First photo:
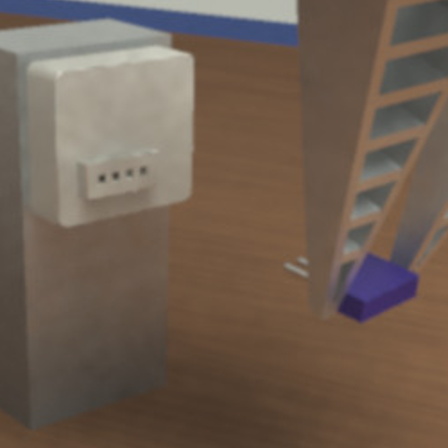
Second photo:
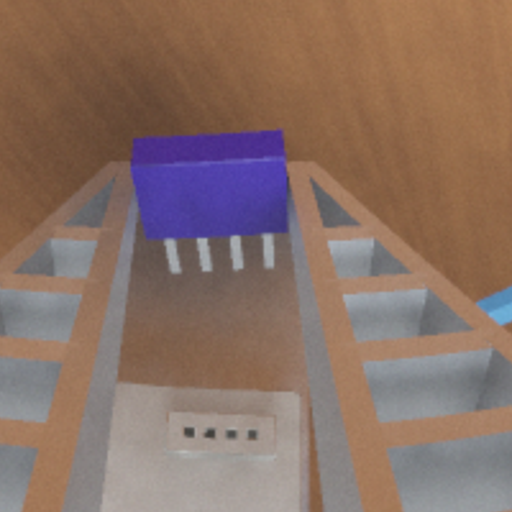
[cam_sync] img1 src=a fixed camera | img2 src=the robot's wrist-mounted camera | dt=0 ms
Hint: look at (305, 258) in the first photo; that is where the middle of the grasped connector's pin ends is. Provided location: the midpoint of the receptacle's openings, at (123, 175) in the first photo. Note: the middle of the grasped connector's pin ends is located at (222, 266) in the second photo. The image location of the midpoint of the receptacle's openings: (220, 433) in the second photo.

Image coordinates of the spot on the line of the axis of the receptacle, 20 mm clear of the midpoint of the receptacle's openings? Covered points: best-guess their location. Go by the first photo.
(164, 191)

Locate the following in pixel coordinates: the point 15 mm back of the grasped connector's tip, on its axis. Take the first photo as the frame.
(350, 279)

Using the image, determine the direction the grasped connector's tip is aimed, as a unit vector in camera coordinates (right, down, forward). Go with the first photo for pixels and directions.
[-0.69, -0.39, 0.61]

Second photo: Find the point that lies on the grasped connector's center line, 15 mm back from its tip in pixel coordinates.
(215, 208)

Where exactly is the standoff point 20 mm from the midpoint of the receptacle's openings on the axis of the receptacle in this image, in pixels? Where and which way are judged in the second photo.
(220, 406)

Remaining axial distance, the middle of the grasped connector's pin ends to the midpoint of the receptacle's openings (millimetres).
78.8 mm

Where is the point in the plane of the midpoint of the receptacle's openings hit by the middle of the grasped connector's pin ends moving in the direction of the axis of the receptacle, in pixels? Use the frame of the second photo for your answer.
(222, 423)

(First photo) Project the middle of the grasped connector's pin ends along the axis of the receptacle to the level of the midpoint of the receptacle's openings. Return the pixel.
(122, 184)

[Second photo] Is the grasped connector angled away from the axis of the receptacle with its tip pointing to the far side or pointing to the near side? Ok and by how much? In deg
6° to the near side

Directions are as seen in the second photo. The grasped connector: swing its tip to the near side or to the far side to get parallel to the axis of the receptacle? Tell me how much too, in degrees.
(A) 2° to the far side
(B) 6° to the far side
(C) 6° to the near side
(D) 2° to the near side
B

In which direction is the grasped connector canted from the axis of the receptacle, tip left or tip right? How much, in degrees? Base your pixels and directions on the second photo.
4° right

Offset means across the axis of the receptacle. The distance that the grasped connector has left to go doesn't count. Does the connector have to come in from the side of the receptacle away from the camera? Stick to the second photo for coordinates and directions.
Yes

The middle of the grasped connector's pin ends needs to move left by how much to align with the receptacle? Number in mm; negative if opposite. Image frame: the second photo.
0.5

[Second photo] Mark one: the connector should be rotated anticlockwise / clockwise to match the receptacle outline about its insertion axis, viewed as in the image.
clockwise
